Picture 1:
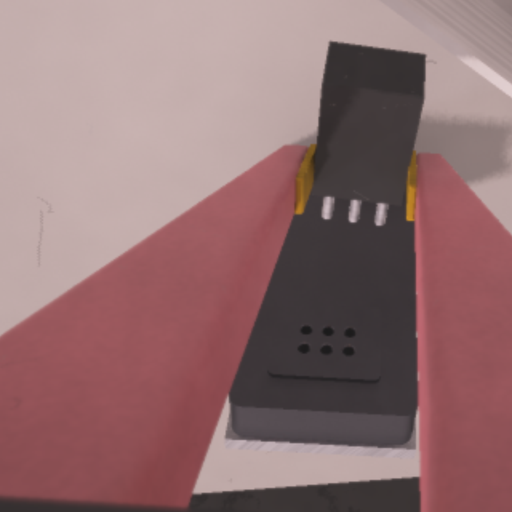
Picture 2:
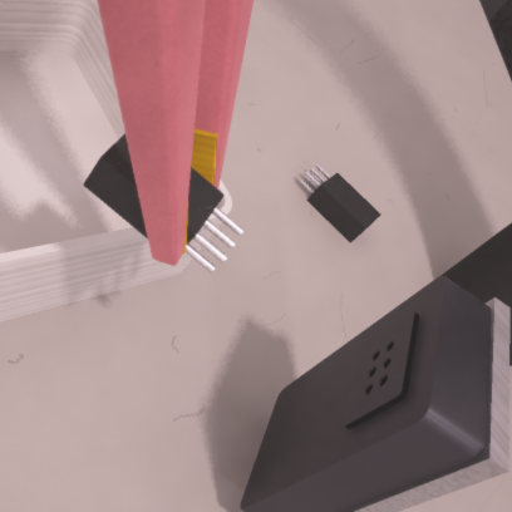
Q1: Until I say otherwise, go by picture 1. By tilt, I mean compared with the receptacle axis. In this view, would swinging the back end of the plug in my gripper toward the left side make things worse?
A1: No

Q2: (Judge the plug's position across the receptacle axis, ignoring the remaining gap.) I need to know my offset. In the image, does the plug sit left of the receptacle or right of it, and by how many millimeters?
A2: Right of it, 4 mm

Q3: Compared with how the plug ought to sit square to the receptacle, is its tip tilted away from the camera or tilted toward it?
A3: Away from the camera

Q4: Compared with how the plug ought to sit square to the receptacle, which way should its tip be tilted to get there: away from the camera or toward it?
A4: Toward it
